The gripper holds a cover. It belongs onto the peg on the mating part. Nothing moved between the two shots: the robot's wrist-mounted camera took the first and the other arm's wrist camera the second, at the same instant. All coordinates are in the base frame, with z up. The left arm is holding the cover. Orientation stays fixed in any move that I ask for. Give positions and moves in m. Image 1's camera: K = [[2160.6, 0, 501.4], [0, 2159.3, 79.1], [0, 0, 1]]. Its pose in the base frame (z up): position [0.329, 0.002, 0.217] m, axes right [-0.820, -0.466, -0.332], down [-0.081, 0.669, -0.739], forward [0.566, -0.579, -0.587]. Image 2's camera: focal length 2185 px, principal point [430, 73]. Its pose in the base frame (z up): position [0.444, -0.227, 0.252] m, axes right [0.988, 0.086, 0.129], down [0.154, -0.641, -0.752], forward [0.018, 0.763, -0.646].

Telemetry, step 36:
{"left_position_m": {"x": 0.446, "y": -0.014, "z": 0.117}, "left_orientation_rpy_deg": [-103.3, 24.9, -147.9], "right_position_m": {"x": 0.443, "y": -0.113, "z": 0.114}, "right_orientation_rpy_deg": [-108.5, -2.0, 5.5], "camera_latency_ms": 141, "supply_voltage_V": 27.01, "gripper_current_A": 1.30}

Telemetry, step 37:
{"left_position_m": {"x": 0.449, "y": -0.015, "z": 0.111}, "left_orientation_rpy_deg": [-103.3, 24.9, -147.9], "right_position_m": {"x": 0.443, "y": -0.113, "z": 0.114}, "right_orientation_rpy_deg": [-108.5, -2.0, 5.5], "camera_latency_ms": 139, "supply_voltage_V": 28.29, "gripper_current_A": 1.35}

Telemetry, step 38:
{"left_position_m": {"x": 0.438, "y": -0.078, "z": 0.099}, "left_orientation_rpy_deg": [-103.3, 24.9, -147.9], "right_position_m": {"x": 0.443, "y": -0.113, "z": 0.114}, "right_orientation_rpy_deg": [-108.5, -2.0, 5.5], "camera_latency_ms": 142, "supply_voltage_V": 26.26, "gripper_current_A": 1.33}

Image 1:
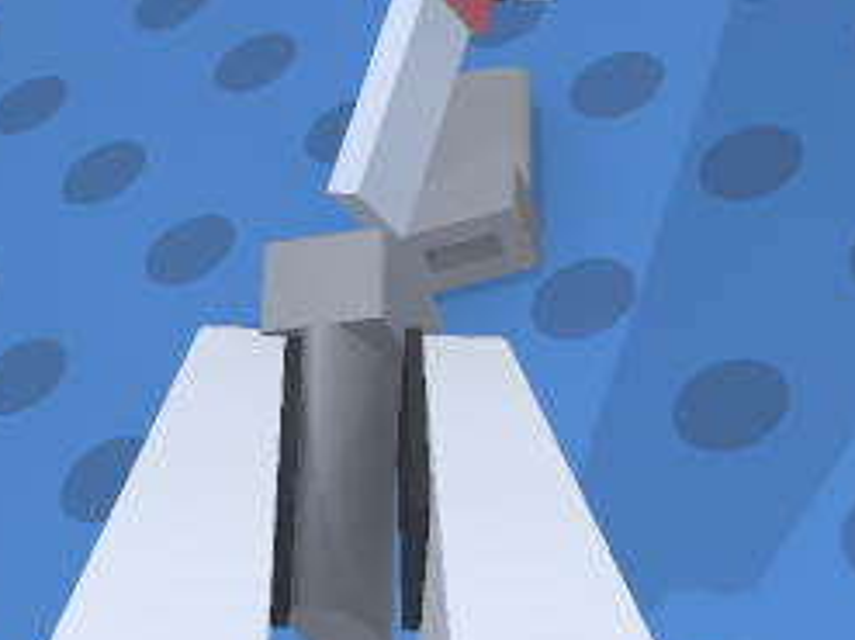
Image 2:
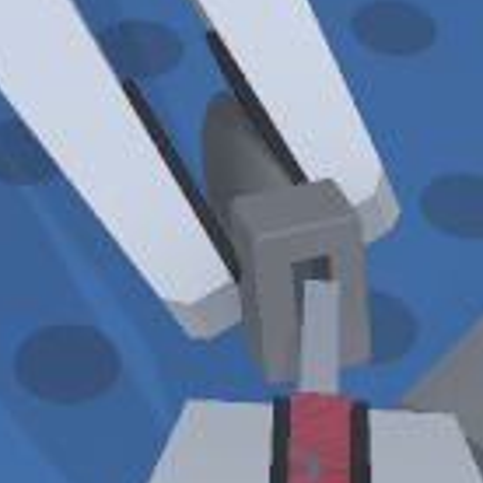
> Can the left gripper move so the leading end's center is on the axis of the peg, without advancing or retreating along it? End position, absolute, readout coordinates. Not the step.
{"x": 0.438, "y": -0.078, "z": 0.100}
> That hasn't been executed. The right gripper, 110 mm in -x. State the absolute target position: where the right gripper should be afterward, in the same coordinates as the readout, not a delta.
{"x": 0.333, "y": -0.113, "z": 0.114}
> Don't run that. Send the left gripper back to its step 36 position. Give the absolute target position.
{"x": 0.446, "y": -0.014, "z": 0.117}
